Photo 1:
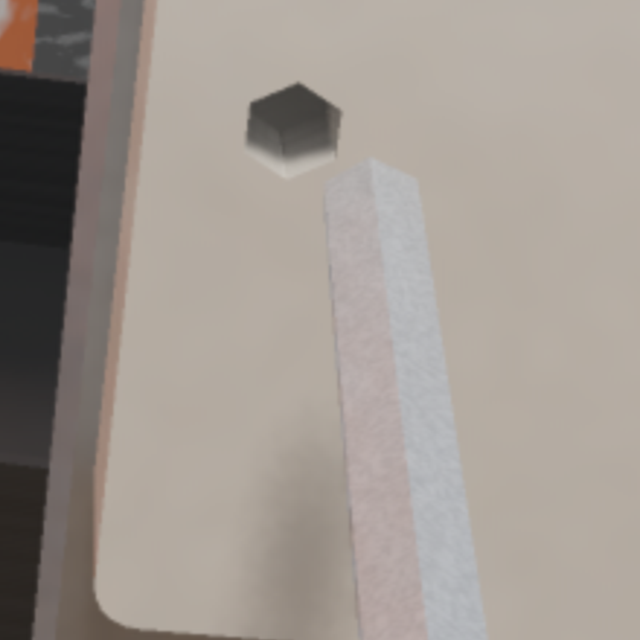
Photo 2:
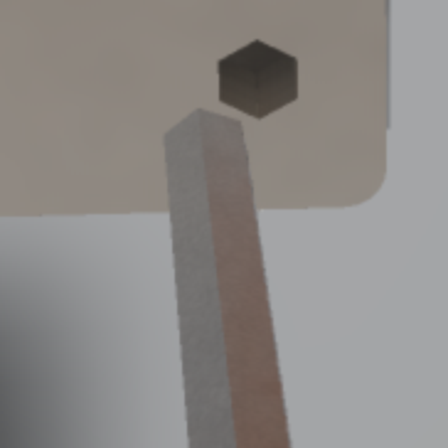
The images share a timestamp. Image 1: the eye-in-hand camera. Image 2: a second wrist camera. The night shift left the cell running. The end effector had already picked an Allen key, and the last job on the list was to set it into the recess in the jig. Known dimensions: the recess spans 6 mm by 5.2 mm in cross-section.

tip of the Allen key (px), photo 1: [370, 202]
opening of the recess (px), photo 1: [292, 131]
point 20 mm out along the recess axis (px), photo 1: [318, 289]
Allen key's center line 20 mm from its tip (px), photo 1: [392, 392]
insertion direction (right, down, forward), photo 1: [0.02, -0.35, 0.94]
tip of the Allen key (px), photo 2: [205, 145]
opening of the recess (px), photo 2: [258, 79]
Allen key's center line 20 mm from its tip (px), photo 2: [224, 306]
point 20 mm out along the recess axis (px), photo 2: [271, 235]
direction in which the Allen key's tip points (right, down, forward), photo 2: [0.05, -0.38, 0.92]
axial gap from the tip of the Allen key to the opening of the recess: 8.8 mm
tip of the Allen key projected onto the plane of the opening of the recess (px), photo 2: [203, 81]
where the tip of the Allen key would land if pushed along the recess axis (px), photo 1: [356, 137]

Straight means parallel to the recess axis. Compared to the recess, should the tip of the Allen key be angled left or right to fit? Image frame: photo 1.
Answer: Left.

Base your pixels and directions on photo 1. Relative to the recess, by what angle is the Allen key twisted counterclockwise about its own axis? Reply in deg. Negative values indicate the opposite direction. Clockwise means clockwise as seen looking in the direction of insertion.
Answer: 8.3

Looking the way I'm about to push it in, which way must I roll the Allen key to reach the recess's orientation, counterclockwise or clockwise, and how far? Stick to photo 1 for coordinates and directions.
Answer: Clockwise, 8.3°.

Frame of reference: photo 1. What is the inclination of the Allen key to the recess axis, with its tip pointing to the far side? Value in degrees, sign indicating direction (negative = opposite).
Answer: -1.5

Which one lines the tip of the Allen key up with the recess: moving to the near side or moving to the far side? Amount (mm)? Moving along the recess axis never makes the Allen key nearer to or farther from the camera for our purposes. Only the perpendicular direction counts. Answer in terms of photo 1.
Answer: 1.1 mm to the near side
